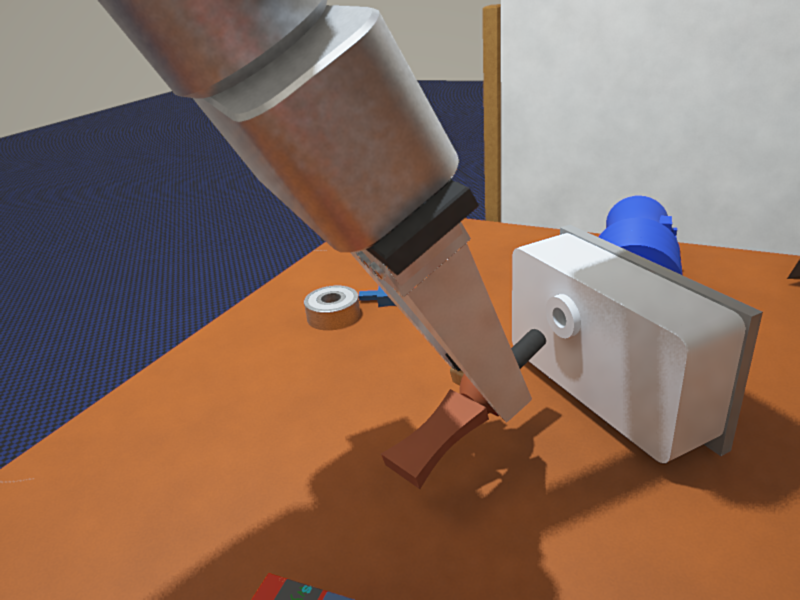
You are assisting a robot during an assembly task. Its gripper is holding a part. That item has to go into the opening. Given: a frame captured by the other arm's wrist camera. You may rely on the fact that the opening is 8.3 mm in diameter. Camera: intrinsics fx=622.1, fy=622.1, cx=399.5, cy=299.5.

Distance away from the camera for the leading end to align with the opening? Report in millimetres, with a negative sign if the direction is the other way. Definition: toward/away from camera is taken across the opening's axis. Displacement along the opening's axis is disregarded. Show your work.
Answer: Leading end at [538, 336], opening at [559, 317]
Gap along the axis ≈ 10.1 mm
Pushed straight in, it lands at [558, 329]
Its miss has a component of 4.7 px further from the camera
Scale that way ≈ 1.46 px/mm
Offset = 4.7 / 1.46 = 3.2 mm
Answer: -3.2

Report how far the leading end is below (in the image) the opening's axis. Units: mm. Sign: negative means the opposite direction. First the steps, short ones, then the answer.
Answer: Leading end at [538, 336], opening at [559, 317]
Gap along the axis ≈ 10.1 mm
Pushed straight in, it lands at [558, 329]
Its miss has a component of 10.8 px toward the bottom of the picture
Scale that way ≈ 2.57 px/mm
Offset = 10.8 / 2.57 = 4.2 mm
Answer: 4.2

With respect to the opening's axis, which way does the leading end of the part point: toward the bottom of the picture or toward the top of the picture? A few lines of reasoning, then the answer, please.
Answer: Leading end at [538, 336]
50 mm back along its center line: [453, 419]
If it were straight, that would be at [425, 378]
The difference has a component of 47.7 px toward the bottom of the picture
At about 2.85 px/mm, that's 47.7 / 2.85 = 16.7 mm
Its back end leans asin(16.7 / 50) = 20° that way, so its leading end points toward the top of the picture
Answer: up

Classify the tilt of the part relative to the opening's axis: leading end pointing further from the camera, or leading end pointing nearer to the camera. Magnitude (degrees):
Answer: further, 5°

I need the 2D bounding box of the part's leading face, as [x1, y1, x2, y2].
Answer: [530, 328, 546, 344]

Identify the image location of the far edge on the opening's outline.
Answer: [553, 319]

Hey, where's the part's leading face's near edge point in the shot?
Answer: [543, 334]

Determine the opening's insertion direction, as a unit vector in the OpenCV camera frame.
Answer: [0.89, -0.28, 0.36]

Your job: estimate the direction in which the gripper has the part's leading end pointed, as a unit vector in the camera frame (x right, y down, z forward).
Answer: [0.70, -0.55, 0.46]

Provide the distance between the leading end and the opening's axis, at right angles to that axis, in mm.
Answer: 5.3 mm
